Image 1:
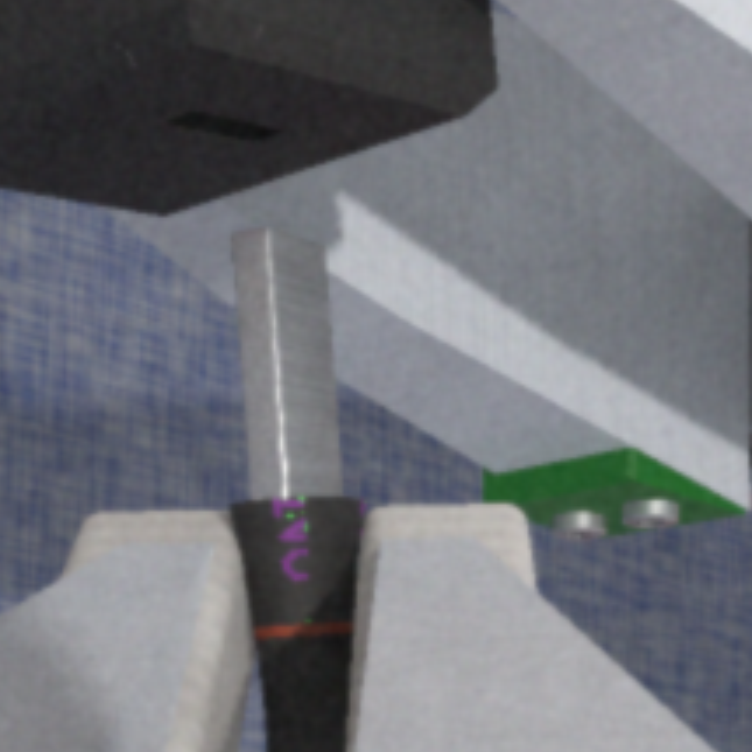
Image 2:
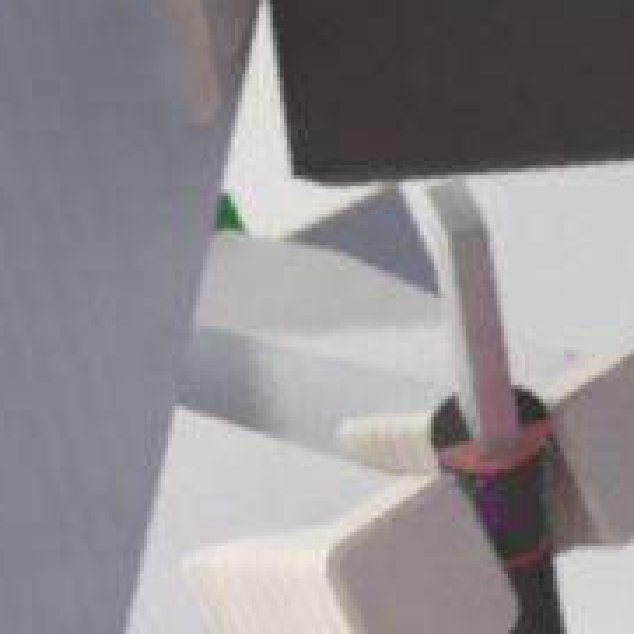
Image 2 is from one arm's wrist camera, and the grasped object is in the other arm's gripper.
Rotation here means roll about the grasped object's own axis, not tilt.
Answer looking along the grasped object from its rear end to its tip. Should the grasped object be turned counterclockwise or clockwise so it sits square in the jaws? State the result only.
Clockwise
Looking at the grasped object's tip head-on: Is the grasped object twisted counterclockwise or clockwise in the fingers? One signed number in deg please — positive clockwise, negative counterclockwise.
24
